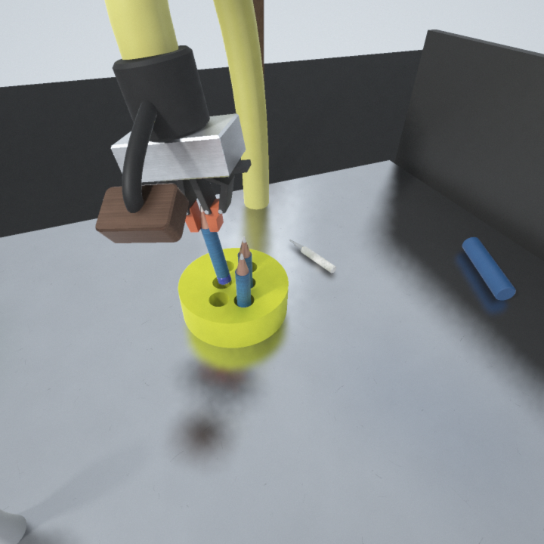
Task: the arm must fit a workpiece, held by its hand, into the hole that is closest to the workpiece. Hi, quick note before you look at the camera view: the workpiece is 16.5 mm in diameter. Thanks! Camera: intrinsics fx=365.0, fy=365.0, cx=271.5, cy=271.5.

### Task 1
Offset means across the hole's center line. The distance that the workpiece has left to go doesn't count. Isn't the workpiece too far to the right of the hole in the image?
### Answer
Yes
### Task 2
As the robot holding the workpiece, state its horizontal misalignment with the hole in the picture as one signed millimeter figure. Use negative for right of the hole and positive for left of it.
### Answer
-3.7 mm
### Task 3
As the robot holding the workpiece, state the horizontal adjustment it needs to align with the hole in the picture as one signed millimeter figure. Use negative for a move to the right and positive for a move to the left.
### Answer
+3.7 mm
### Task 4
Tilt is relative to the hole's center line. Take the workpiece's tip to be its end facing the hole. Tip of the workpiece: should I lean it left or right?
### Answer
Left.
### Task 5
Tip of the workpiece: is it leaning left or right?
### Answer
Right.
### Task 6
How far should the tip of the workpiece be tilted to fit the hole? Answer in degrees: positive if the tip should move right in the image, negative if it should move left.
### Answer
-9°
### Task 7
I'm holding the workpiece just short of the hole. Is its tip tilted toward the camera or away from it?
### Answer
Toward the camera.
